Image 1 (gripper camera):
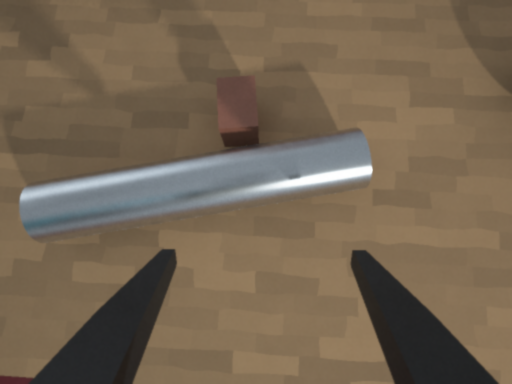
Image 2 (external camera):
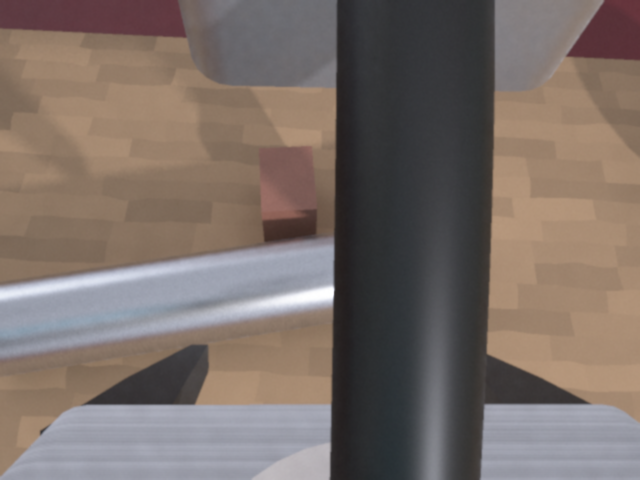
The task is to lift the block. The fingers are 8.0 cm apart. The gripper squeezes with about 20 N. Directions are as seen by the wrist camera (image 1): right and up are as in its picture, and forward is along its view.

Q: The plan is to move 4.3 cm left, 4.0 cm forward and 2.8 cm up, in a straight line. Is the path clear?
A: No
